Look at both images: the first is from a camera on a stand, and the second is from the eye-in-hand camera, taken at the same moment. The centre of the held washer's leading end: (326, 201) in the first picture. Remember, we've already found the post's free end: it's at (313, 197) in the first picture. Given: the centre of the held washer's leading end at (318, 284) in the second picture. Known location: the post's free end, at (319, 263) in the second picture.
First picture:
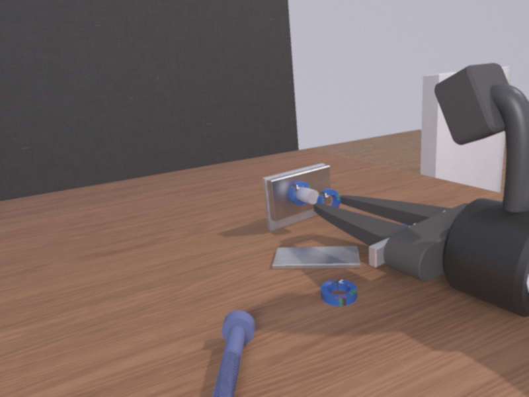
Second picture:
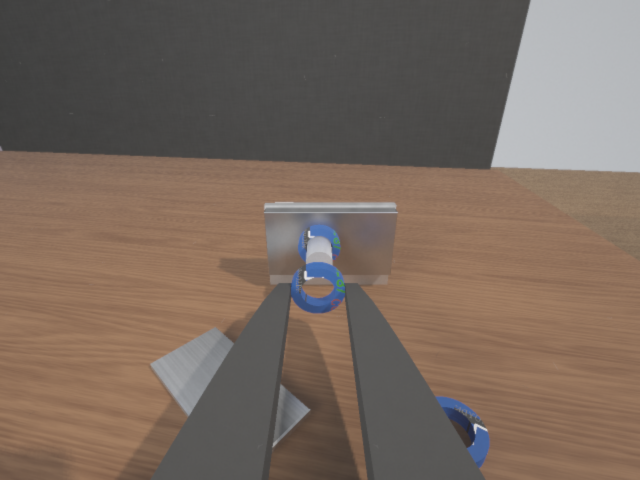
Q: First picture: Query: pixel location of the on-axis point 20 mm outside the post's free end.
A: (327, 201)

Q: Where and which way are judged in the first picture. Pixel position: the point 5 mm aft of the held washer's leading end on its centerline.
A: (329, 202)

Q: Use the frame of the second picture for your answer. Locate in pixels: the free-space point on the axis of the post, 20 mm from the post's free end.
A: (319, 284)

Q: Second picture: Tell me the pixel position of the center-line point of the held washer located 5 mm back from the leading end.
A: (318, 290)

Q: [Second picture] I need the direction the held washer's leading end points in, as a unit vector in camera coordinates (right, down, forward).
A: [0.00, -0.42, 0.91]

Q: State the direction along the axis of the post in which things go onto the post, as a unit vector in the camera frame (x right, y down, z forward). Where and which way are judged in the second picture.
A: [0.00, -0.42, 0.91]

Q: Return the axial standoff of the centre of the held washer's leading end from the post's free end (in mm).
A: 19

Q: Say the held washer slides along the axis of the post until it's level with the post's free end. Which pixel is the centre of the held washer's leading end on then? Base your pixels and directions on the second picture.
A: (318, 263)

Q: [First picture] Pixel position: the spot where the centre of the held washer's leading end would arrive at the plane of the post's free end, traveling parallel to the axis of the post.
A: (313, 197)

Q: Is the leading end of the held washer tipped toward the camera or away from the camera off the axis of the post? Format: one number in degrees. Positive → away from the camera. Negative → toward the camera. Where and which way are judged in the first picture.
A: 0

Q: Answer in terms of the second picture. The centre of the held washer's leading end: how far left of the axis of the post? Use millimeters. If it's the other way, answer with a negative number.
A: 1
